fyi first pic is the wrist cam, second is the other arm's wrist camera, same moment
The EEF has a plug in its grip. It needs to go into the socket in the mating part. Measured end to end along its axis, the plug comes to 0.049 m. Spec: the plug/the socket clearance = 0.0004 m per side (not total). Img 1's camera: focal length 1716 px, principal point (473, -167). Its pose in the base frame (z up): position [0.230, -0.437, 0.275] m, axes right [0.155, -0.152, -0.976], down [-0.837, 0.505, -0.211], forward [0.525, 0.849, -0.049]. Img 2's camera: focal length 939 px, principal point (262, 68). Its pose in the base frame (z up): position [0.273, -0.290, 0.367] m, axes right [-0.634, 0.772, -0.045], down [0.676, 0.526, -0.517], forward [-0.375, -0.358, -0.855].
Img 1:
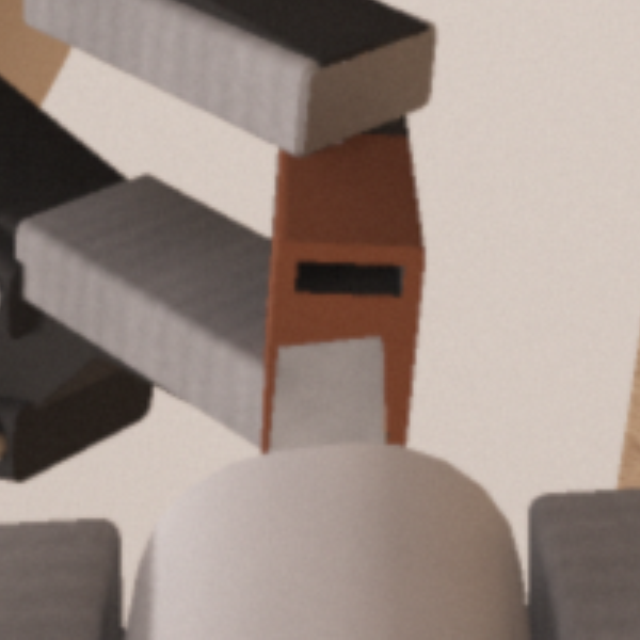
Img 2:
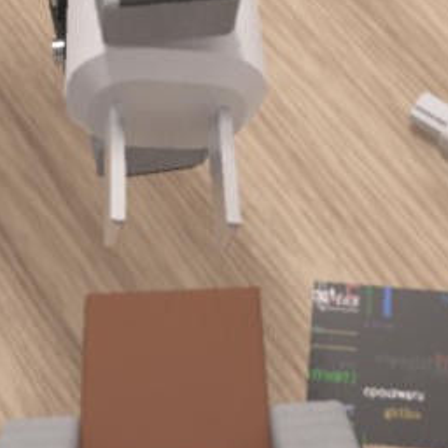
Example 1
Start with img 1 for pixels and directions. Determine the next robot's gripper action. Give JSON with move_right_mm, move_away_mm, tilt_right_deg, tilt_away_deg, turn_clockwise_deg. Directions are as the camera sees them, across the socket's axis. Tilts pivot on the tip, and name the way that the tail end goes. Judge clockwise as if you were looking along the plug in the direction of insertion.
{"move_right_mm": 0.2, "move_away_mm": 0.0, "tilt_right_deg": 2, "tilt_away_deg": 1, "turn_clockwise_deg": 11}

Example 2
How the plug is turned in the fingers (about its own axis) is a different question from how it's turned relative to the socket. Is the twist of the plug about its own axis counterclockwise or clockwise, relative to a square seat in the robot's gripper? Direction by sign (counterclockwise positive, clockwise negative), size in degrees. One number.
5.1

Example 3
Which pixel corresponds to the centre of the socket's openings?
(342, 363)

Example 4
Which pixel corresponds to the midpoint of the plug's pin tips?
(342, 439)

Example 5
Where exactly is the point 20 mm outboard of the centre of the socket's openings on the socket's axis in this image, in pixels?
(349, 565)

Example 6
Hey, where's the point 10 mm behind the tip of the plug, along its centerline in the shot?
(340, 544)

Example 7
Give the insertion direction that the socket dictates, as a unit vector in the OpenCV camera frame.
[-0.09, -0.27, 0.96]

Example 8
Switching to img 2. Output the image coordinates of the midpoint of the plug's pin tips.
(172, 236)

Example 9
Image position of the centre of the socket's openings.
(173, 309)

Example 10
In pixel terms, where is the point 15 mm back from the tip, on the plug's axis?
(167, 122)

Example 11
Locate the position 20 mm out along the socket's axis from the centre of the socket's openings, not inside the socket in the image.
(170, 149)

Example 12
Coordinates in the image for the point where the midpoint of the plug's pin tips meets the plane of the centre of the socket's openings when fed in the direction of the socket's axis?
(173, 308)

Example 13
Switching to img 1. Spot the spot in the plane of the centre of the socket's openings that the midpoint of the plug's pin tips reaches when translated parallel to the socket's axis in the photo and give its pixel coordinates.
(339, 363)
